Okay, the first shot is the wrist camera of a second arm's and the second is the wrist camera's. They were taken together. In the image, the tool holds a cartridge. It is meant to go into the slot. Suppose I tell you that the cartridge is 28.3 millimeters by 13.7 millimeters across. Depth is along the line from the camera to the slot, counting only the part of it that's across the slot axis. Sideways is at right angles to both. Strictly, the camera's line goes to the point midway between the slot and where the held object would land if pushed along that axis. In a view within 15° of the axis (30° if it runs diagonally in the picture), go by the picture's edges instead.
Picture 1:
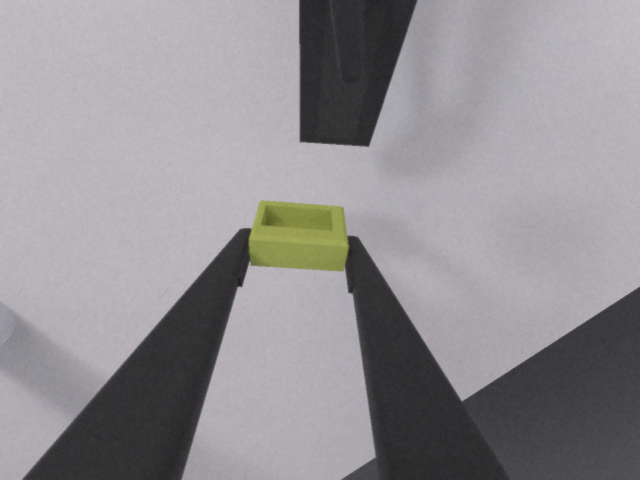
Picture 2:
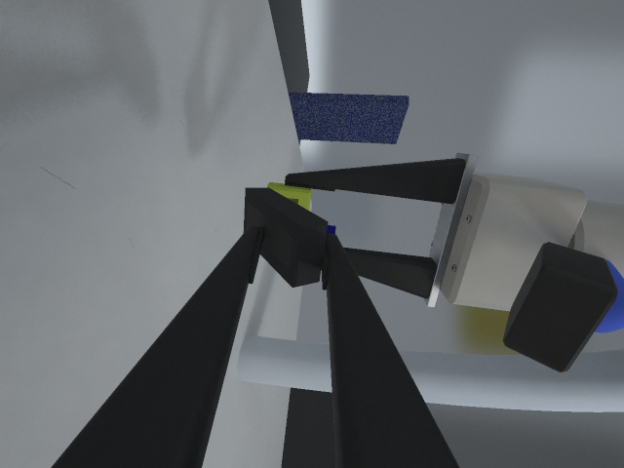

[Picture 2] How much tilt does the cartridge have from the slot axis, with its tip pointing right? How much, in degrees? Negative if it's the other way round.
-30
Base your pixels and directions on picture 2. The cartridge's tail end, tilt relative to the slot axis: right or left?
right
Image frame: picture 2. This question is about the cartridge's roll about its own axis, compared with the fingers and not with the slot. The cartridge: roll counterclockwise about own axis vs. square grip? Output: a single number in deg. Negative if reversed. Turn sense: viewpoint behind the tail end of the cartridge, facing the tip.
-1
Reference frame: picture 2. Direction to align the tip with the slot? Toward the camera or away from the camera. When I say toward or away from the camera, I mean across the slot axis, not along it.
away
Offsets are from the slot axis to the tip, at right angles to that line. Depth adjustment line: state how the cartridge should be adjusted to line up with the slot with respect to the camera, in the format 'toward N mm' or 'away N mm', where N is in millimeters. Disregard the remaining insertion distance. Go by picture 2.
away 8 mm
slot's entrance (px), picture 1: (297, 217)
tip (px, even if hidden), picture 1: (334, 132)
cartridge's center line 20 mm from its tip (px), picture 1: (340, 94)
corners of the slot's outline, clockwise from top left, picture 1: (265, 205), (331, 210), (332, 230), (260, 225)
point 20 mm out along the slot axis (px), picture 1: (300, 176)
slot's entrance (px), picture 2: (284, 219)
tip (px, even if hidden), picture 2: (255, 211)
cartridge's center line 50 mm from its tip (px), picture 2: (299, 246)
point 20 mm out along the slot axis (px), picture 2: (283, 228)
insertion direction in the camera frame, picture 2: [-0.03, -0.33, 0.94]
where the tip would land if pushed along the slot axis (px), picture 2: (262, 198)
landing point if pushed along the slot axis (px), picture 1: (326, 200)
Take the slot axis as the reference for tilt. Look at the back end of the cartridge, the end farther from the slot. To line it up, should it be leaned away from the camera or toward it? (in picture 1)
Away
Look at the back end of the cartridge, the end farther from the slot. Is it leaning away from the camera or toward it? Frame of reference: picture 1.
Toward it
